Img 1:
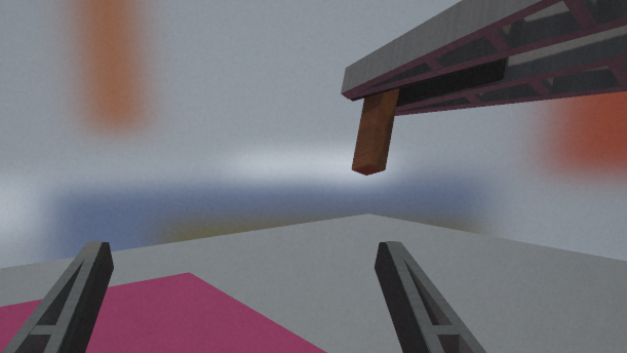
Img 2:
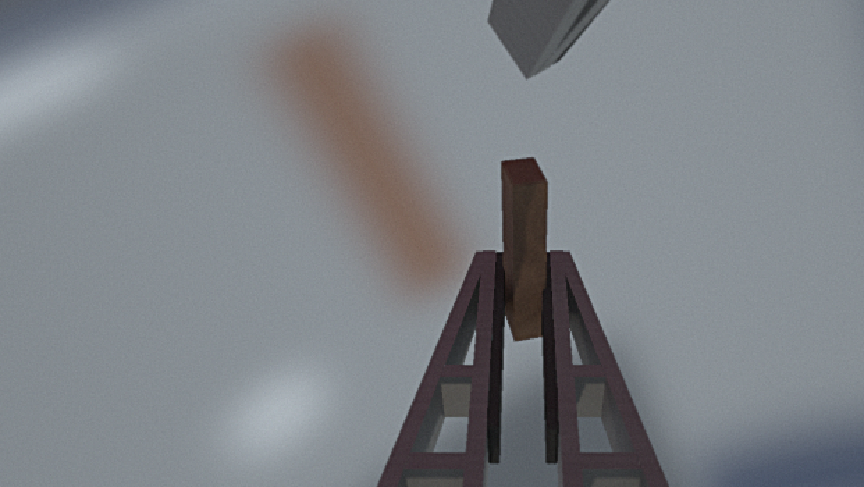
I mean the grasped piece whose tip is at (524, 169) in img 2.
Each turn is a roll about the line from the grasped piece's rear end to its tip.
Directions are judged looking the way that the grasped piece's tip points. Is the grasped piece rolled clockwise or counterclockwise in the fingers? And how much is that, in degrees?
Clockwise, 14 degrees
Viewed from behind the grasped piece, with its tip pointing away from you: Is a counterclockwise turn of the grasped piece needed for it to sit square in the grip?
Yes
